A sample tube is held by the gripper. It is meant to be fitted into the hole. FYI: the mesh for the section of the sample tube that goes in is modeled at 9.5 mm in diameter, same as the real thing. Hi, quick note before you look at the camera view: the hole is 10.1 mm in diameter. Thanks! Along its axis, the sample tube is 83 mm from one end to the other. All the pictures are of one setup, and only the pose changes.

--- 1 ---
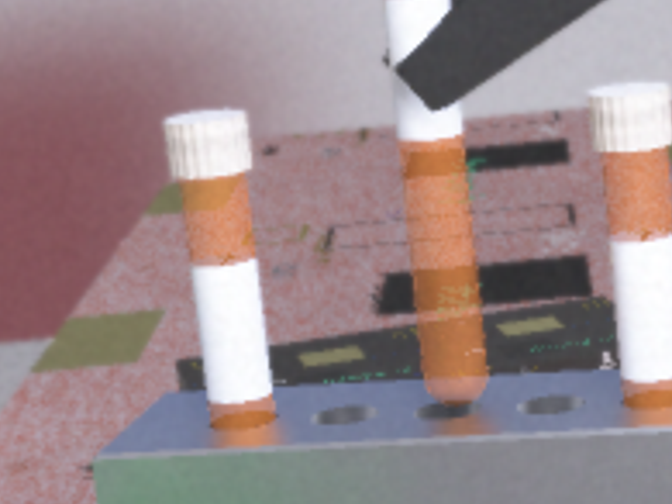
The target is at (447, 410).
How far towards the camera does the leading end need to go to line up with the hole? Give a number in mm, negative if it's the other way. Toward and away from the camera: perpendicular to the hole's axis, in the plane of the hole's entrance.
2

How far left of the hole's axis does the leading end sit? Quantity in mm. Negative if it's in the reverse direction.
-2

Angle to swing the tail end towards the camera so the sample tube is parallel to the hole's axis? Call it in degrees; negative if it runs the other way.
0
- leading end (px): (458, 404)
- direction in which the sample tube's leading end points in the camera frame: [0.08, 0.97, 0.22]

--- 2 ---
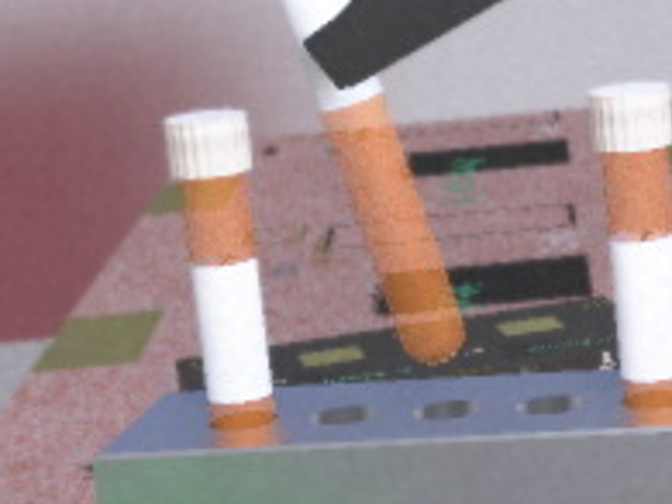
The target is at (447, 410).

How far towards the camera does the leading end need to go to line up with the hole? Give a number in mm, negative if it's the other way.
0

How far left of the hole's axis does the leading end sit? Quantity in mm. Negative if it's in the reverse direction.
0

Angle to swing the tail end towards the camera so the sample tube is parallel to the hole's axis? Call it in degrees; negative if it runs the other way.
0
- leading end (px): (442, 360)
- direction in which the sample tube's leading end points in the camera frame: [0.30, 0.92, 0.24]

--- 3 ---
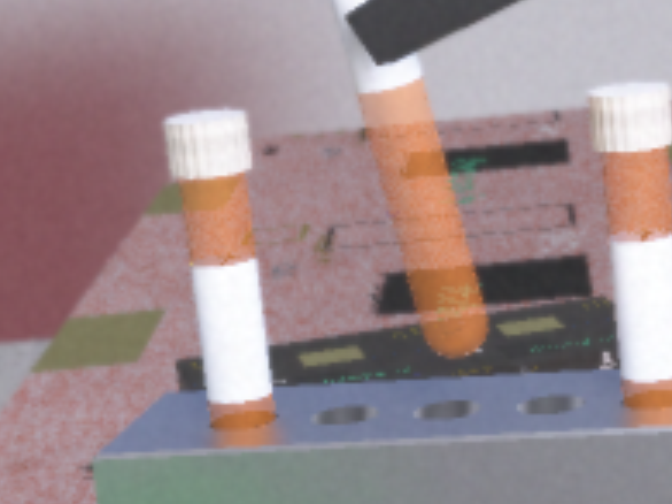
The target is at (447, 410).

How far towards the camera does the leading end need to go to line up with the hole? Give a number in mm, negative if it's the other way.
-7

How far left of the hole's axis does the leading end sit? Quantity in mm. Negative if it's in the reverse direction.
-3

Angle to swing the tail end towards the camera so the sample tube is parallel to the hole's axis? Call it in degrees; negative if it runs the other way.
-1
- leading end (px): (463, 354)
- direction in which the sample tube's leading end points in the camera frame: [0.23, 0.94, 0.25]

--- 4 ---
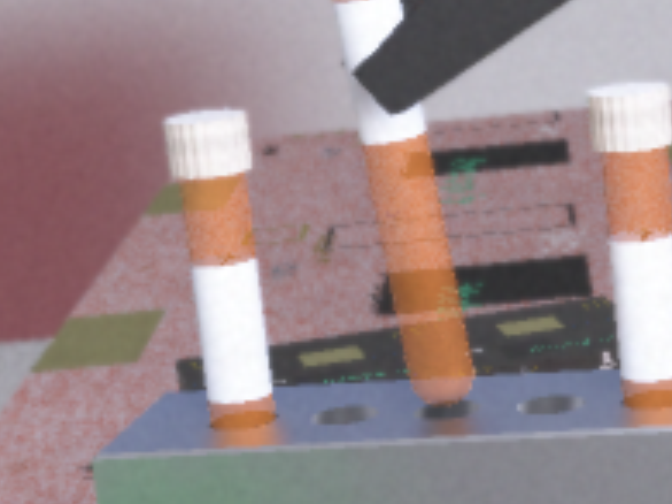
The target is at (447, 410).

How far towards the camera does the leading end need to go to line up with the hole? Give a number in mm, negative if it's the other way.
0

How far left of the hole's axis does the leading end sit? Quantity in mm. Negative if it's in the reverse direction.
0

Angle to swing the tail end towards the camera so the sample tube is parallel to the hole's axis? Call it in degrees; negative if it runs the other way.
0
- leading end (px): (447, 404)
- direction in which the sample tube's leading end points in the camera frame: [0.16, 0.96, 0.23]

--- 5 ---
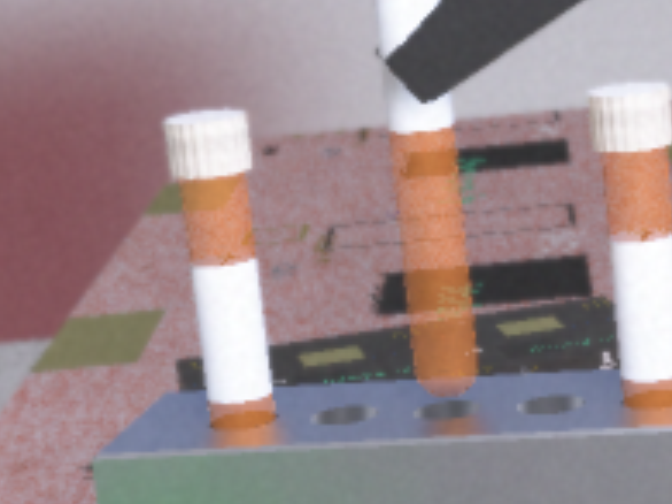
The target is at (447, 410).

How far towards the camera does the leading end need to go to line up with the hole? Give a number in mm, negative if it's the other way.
4

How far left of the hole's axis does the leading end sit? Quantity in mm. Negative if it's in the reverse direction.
-1

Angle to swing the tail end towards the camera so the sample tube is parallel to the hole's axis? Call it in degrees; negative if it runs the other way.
0
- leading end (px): (449, 395)
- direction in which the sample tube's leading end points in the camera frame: [0.08, 0.97, 0.22]

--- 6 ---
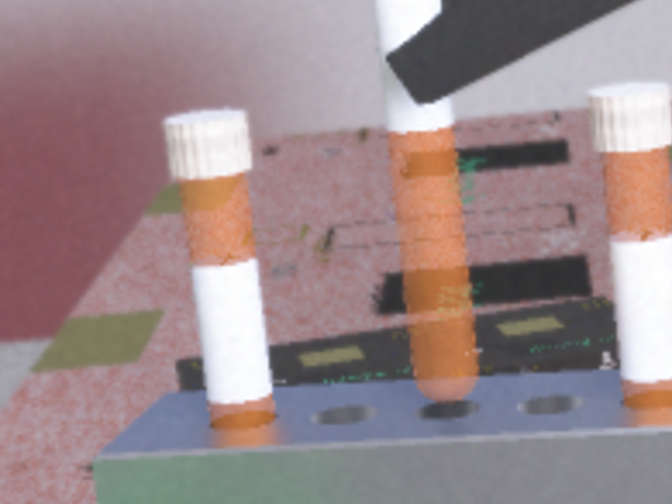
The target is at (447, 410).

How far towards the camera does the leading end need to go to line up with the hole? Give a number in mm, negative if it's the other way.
-4

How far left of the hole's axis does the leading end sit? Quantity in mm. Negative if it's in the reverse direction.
0

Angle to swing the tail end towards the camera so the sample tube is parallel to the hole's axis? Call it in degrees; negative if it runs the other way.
0
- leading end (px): (449, 401)
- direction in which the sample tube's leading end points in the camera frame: [0.08, 0.97, 0.22]
